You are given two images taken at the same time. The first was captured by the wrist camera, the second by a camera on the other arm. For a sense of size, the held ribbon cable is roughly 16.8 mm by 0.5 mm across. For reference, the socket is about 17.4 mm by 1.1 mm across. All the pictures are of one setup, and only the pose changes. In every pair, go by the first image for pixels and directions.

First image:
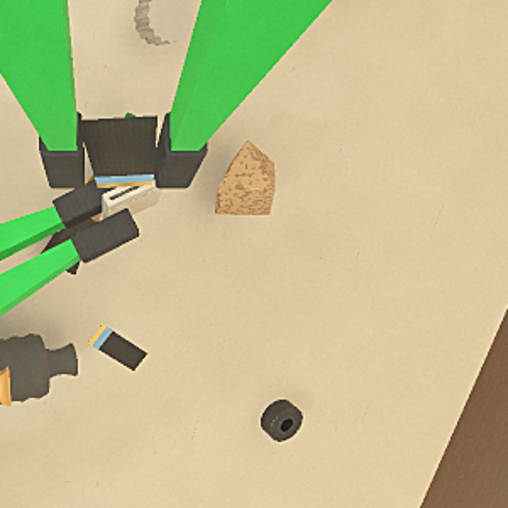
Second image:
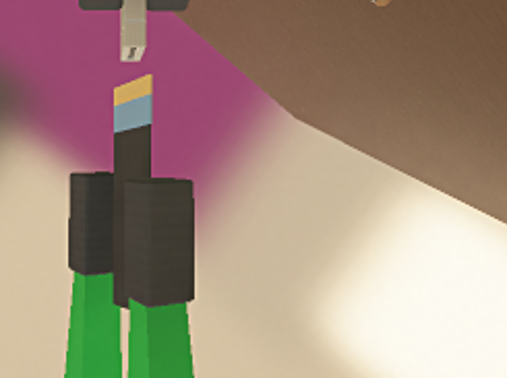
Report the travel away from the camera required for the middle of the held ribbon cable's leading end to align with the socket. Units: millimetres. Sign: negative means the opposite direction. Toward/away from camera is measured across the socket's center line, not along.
3
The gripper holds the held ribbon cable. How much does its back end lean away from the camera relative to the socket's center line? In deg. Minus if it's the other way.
-4
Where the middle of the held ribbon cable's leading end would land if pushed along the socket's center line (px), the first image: (124, 193)
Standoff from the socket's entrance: 7 mm

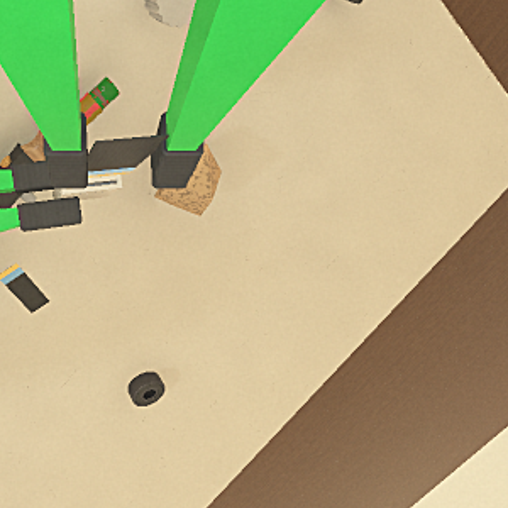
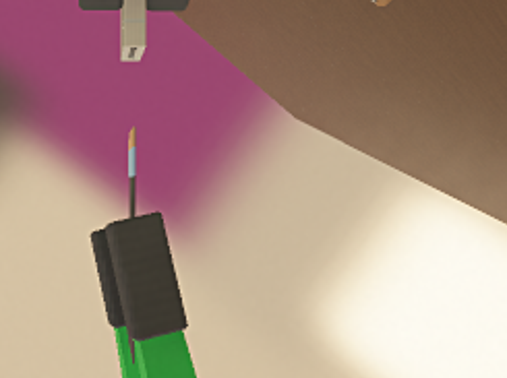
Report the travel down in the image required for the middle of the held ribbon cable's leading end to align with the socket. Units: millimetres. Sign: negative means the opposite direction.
0
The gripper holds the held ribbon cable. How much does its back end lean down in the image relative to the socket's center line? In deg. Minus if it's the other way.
1
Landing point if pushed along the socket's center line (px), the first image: (91, 184)
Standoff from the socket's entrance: 17 mm

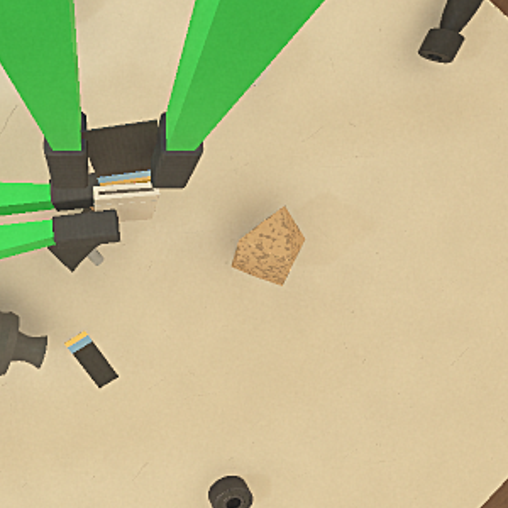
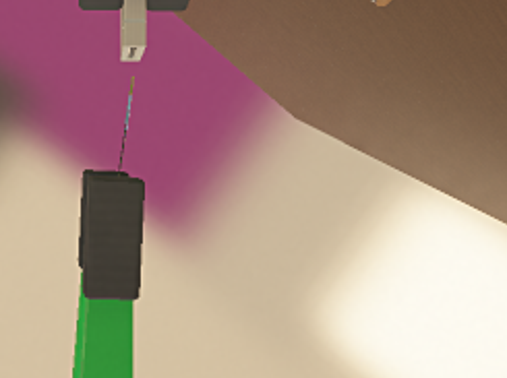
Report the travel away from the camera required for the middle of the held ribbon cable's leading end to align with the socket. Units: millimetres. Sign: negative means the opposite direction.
0
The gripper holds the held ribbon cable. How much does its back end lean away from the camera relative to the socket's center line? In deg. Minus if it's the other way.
-10
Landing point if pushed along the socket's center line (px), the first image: (126, 190)
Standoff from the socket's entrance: 7 mm

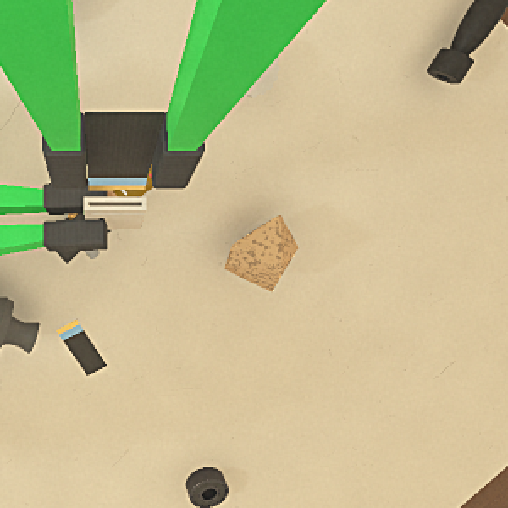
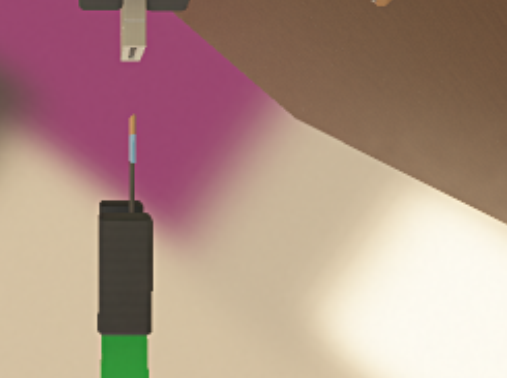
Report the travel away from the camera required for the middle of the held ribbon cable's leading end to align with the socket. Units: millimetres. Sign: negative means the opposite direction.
0
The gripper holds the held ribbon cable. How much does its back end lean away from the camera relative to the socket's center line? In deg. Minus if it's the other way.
0
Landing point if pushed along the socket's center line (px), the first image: (115, 203)
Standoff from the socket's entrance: 14 mm

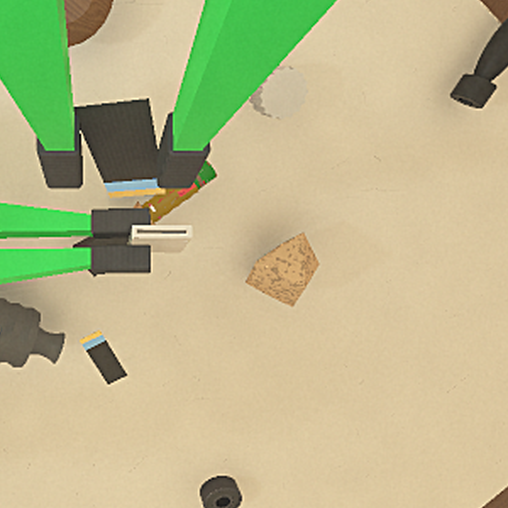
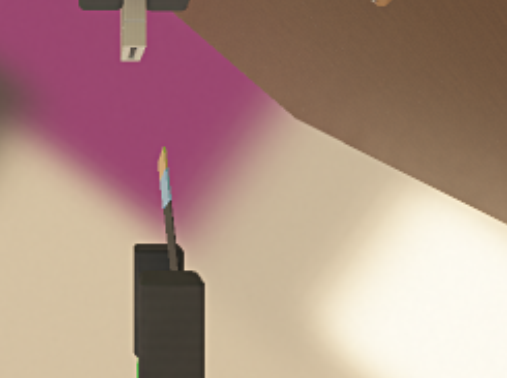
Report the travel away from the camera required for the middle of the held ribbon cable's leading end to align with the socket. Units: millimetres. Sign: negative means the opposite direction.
-2
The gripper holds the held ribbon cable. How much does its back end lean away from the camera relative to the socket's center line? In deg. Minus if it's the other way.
1
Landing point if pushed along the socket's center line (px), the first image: (132, 215)
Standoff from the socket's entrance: 22 mm
